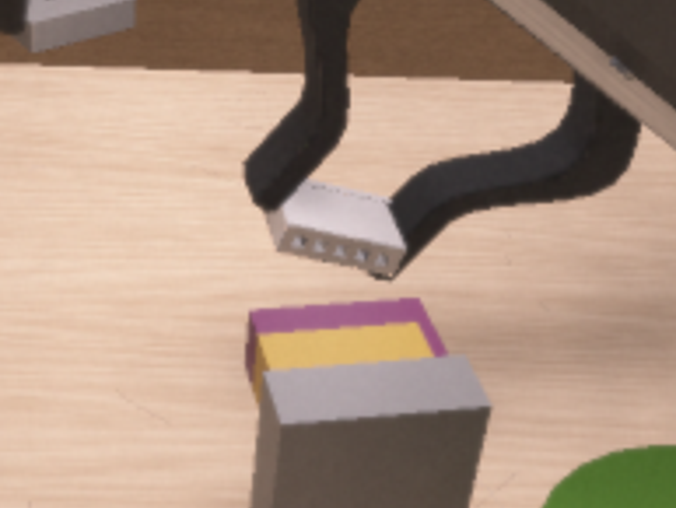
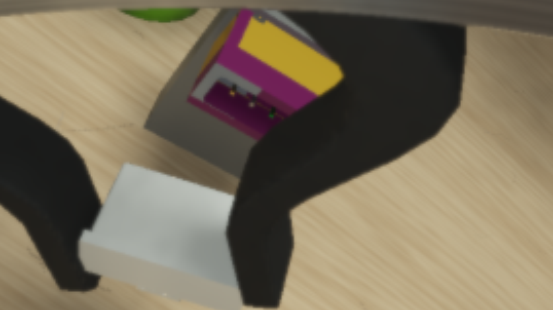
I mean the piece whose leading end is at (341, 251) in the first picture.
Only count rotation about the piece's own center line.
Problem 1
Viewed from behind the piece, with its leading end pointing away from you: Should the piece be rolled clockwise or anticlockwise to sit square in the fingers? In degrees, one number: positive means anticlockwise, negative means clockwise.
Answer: +19.8
